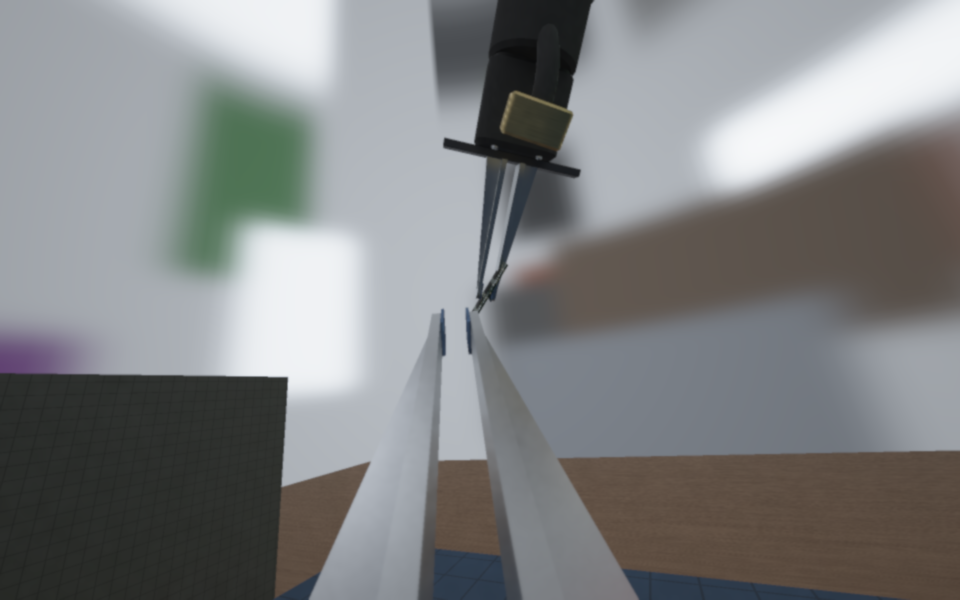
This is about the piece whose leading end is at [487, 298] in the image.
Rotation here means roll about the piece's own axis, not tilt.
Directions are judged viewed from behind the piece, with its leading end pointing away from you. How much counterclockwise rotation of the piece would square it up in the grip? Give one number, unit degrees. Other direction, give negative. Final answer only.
-19.9
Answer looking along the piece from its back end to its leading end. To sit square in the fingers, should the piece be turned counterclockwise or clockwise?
clockwise
